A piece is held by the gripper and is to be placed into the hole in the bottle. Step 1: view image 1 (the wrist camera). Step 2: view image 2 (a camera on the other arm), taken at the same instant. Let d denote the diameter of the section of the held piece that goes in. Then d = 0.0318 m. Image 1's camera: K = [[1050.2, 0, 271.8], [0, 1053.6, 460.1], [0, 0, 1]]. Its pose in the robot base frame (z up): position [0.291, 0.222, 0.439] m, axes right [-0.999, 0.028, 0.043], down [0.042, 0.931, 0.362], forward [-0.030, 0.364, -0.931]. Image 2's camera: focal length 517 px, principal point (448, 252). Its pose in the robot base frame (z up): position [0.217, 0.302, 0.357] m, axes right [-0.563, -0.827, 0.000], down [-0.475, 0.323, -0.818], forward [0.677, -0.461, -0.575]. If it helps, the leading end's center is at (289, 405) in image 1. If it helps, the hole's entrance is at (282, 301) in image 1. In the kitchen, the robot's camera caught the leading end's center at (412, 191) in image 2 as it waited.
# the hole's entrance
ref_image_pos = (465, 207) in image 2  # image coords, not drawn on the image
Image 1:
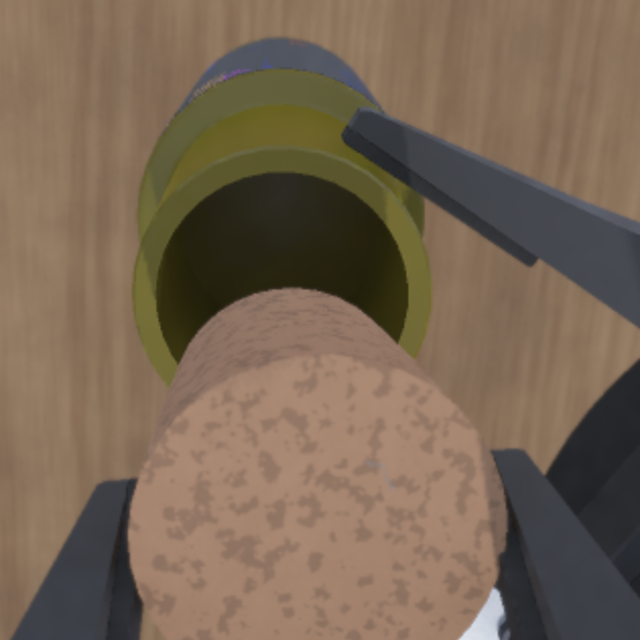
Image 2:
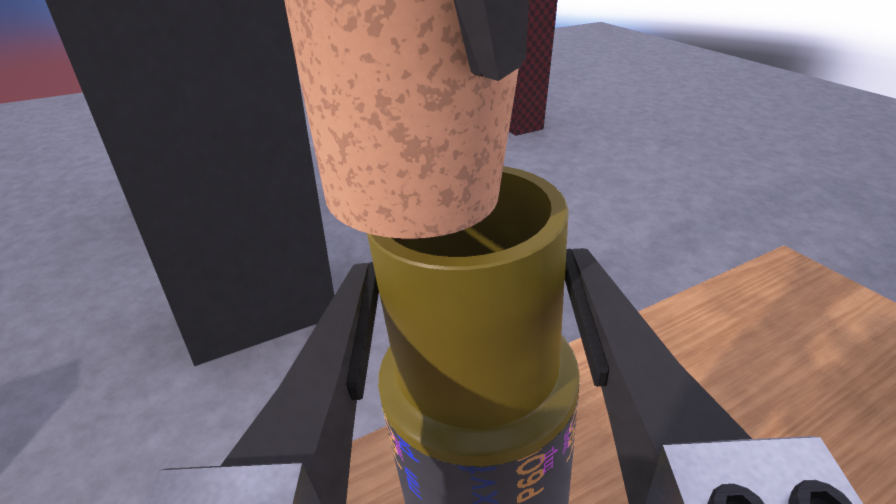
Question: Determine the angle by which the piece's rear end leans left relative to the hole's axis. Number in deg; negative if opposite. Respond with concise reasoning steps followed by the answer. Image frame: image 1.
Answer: Leading end at (289, 405)
30 mm back along its center line: (309, 496)
If it were straight, that would be at (292, 520)
The difference has a component of 17.1 px right
At about 10.19 px/mm, that's 17.1 / 10.19 = 1.7 mm
Its rear end leans asin(1.7 / 30) = 3° that way, so its leading end points left
Answer: -3
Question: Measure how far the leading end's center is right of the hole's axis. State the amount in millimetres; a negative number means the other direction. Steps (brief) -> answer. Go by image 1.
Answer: Leading end at (289, 405), hole at (282, 301)
Gap along the axis ≈ 7.8 mm
Pushed straight in, it lands at (289, 382)
Its miss has a component of 5.2 px right
Scale that way ≈ 7.76 px/mm
Offset = 5.2 / 7.76 = 0.7 mm
Answer: 0.7
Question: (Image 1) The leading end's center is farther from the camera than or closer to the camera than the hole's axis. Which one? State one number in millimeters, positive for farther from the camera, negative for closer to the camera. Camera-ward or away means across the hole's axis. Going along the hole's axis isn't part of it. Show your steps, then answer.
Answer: Image 1: leading end at (289, 405), hole at (282, 301)
Image 2: leading end at (412, 191), hole at (465, 207)
Let g be the gap along the axis, d the offset away from image 1's camera, and s the offset to the right in image 1
s ≈ 0.7 mm
In image 1 it looks 12.8 mm out along the axis: 0.29 g + 0.96 d - 0.01 s = 12.8
In image 2 it looks 3.4 mm out along the axis: 0.87 g - 0.28 d - 0.42 s = 3.4
Solving: g = 7.8 mm, d = 11.0 mm
Answer: 11.0
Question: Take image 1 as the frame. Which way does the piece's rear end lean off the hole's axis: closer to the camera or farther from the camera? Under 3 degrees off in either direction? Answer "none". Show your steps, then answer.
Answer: Leading end at (289, 405)
30 mm back along its center line: (309, 496)
If it were straight, that would be at (292, 520)
The difference has a component of 22.5 px closer to the camera
At about 9.05 px/mm, that's 22.5 / 9.05 = 2.5 mm
Its rear end leans asin(2.5 / 30) = 5° that way, so its leading end points farther from the camera
Answer: closer
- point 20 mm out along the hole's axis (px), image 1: (282, 354)
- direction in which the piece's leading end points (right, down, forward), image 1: [-0.05, -0.35, 0.94]
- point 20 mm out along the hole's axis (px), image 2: (457, 103)
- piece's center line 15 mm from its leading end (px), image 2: (410, 105)
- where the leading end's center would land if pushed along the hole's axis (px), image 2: (417, 229)
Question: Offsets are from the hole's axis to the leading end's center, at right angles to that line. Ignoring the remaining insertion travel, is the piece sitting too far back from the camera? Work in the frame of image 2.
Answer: No.
